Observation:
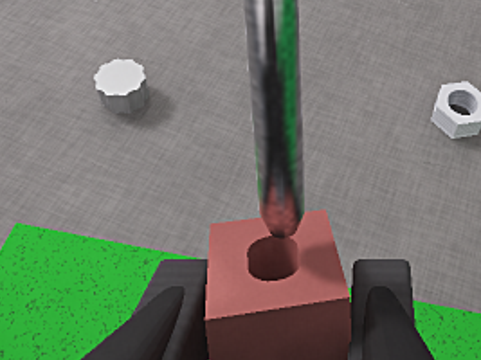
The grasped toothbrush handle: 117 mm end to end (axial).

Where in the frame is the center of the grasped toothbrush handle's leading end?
(282, 225)
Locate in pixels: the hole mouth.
(273, 257)
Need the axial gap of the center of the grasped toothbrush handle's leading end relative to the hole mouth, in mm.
5 mm
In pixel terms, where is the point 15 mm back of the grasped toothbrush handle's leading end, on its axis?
(277, 133)
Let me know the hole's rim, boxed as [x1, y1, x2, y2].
[247, 235, 300, 281]
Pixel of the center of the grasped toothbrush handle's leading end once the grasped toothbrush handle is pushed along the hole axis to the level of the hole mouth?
(284, 255)
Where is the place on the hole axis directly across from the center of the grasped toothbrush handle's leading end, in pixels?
(271, 226)
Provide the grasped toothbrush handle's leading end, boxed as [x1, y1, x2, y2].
[268, 212, 297, 238]
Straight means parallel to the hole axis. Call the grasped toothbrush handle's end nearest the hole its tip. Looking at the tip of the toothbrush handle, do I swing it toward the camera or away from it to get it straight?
Toward
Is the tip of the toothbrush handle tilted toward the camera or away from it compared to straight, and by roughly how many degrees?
Away from the camera, 4°
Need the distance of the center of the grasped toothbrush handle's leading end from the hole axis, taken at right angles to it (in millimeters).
2 mm
